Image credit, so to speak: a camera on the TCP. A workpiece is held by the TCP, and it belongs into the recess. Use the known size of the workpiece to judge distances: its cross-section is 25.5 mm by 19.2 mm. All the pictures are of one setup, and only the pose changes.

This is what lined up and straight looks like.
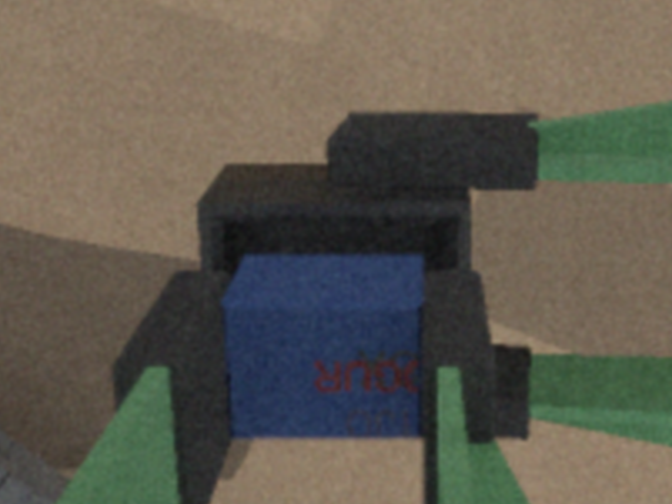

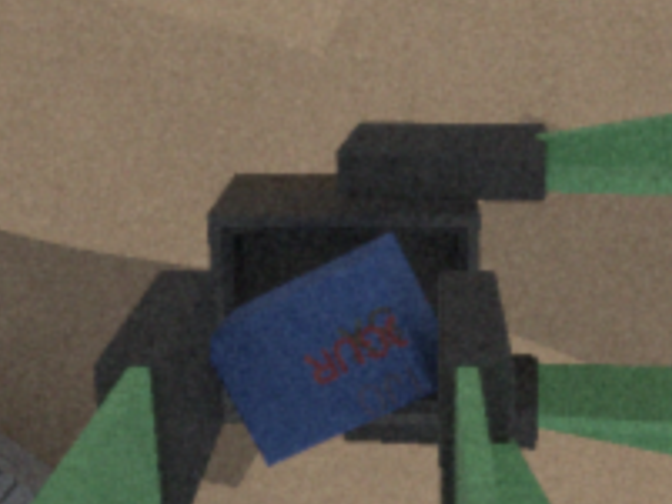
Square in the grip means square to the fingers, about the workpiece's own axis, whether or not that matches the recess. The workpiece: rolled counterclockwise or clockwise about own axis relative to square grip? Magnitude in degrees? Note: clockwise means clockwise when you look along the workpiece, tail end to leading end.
counterclockwise, 27°
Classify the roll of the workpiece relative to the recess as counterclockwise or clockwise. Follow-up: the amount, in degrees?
counterclockwise, 27°
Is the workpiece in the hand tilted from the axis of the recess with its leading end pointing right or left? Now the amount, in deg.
right, 7°
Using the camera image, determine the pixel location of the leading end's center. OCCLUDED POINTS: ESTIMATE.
x=345, y=326
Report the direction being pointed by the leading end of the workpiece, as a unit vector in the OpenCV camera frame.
[0.13, -0.20, 0.97]

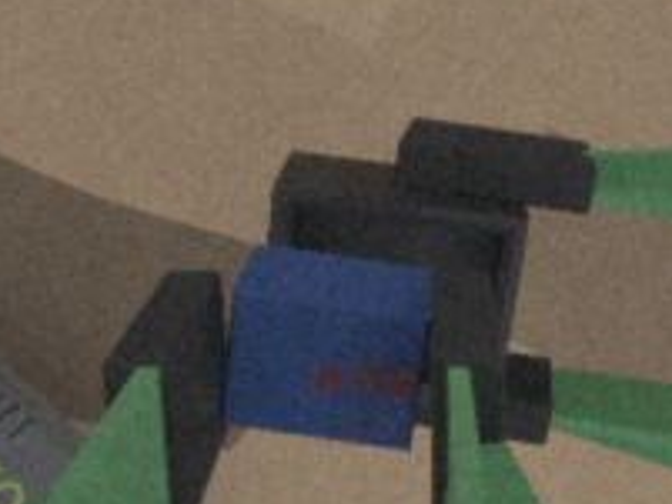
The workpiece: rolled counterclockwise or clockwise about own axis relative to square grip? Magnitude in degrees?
clockwise, 9°
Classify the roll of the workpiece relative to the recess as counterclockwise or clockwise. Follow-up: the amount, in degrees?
clockwise, 1°
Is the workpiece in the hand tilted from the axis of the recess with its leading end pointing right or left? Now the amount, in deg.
right, 1°
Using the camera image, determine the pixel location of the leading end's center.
x=337, y=316
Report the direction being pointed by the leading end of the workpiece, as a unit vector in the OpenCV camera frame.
[0.03, -0.30, 0.95]

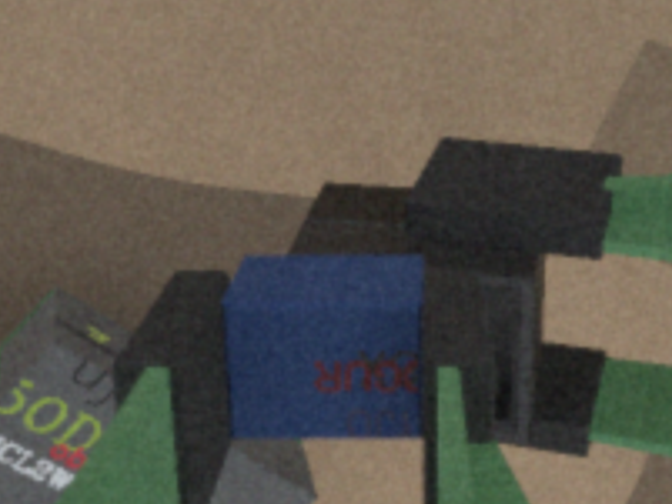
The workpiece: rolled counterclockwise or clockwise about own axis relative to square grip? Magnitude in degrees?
0°
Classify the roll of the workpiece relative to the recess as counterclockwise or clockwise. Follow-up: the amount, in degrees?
0°
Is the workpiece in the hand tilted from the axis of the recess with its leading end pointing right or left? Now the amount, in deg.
left, 5°
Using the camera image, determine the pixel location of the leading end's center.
x=335, y=315
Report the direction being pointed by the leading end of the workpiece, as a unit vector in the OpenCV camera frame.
[0.02, -0.32, 0.95]

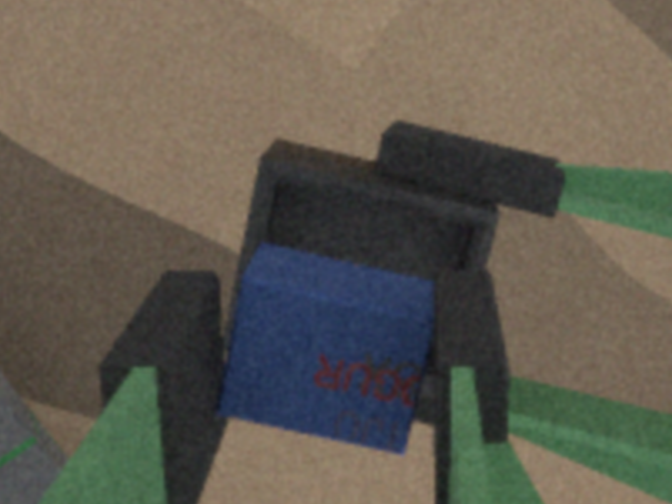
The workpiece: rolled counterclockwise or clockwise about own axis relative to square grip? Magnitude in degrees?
clockwise, 14°
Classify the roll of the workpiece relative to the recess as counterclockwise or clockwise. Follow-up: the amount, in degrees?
0°
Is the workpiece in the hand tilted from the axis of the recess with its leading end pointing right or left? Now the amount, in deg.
0°
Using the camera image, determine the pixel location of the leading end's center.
x=333, y=322
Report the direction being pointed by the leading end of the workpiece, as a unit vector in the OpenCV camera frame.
[0.00, -0.24, 0.97]

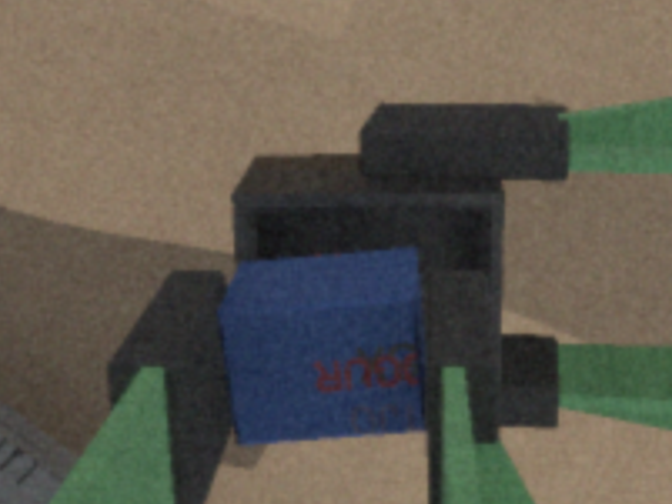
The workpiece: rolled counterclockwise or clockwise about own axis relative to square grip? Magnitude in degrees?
counterclockwise, 5°
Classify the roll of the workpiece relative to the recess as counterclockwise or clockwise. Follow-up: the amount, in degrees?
counterclockwise, 5°
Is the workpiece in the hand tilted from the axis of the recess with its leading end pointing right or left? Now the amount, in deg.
0°
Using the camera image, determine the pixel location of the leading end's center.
x=335, y=315
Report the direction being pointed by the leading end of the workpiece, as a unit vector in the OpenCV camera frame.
[0.02, -0.32, 0.95]

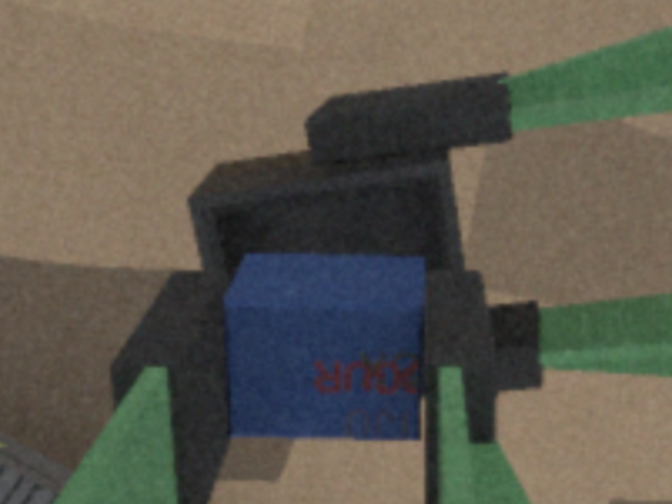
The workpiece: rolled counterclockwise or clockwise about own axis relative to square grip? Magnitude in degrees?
clockwise, 1°
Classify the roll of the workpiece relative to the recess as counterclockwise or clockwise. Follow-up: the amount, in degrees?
clockwise, 10°
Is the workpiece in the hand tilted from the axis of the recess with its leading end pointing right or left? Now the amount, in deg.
0°
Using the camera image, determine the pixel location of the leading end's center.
x=335, y=315
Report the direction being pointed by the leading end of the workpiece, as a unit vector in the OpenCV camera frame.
[0.02, -0.32, 0.95]

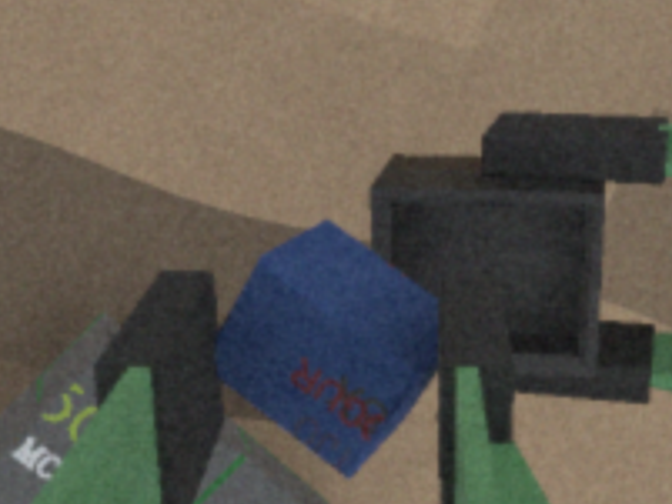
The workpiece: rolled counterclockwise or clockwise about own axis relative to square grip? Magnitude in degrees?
clockwise, 32°
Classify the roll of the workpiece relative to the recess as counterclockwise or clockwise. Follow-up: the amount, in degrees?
clockwise, 31°
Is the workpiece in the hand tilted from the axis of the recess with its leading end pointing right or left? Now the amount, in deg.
right, 13°
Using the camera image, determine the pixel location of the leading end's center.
x=368, y=319
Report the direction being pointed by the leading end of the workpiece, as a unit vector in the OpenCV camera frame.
[0.37, -0.28, 0.89]
